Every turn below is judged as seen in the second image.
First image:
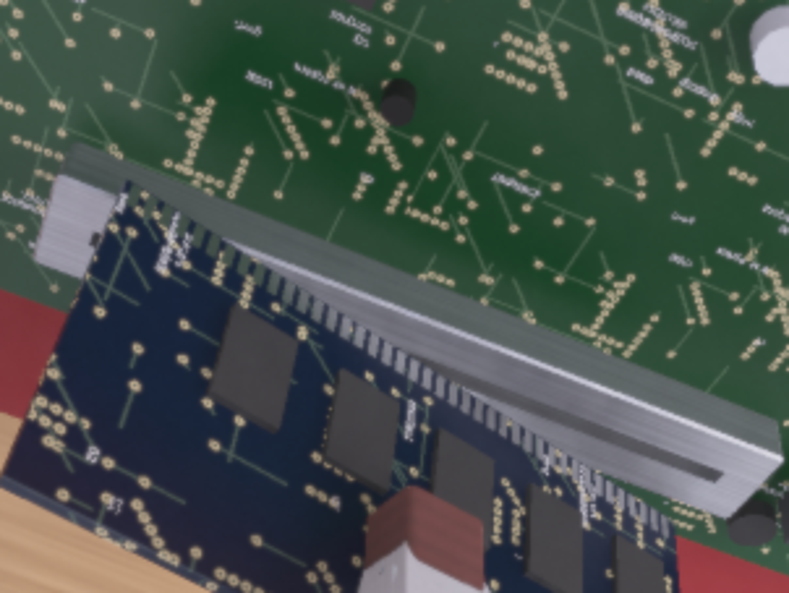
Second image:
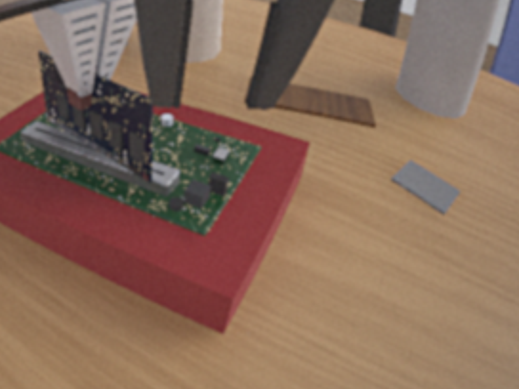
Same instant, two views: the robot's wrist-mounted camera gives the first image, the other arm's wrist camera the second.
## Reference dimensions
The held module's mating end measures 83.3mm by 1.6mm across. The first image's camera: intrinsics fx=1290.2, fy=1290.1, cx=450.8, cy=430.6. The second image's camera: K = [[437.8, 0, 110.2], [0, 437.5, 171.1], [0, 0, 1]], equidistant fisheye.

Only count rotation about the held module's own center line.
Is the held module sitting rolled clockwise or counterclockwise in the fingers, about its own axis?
Counterclockwise
